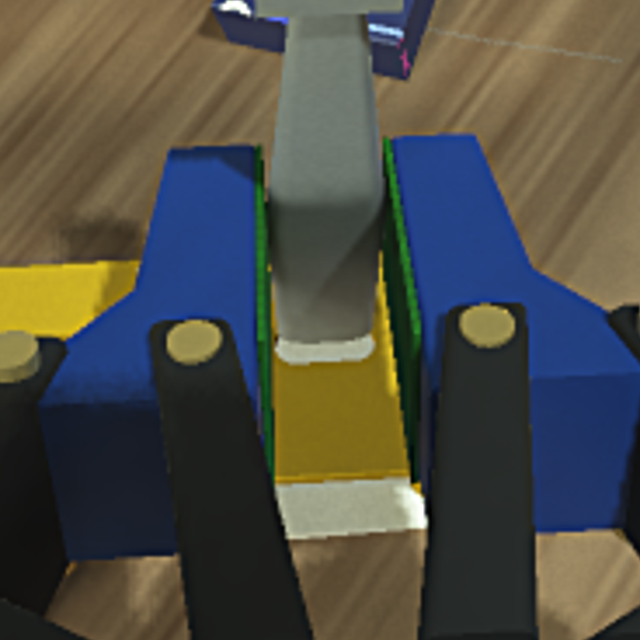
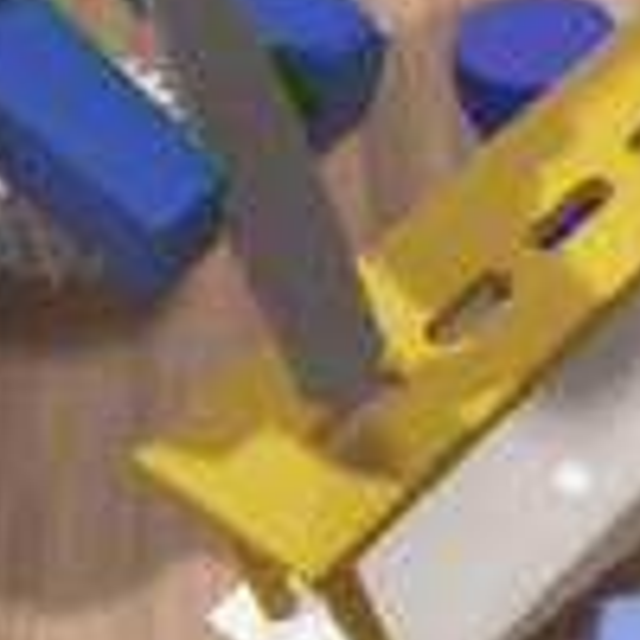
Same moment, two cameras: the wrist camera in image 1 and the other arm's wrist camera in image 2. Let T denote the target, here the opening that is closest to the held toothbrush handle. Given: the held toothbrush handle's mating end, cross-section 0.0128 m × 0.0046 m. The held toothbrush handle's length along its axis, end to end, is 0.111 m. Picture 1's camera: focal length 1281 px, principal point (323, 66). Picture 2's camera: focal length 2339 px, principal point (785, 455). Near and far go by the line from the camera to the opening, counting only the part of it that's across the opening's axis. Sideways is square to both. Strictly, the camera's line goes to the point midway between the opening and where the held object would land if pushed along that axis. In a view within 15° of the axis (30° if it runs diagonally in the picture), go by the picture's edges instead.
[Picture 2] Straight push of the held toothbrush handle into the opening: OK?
Yes. It's lined up and straight, so push it straight in.

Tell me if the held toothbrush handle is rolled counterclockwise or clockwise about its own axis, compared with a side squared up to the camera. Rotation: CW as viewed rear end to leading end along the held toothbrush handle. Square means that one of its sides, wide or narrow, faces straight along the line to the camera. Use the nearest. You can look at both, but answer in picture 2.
counterclockwise
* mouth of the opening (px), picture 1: (324, 341)
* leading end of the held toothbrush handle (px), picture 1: (324, 333)
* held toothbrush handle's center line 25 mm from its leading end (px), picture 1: (325, 268)
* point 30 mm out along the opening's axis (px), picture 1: (325, 265)
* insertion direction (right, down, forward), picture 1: [0.00, 0.48, 0.87]
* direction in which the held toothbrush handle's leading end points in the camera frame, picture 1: [0.00, 0.48, 0.87]
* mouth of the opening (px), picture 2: (359, 408)
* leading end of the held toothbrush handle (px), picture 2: (350, 388)
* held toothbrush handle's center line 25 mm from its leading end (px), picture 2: (291, 245)
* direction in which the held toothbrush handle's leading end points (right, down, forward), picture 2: [0.11, 0.60, 0.79]
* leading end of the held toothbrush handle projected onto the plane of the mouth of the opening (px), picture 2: (359, 408)
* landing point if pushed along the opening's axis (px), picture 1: (324, 341)

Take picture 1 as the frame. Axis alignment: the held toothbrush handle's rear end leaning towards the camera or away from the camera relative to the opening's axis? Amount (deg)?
0°
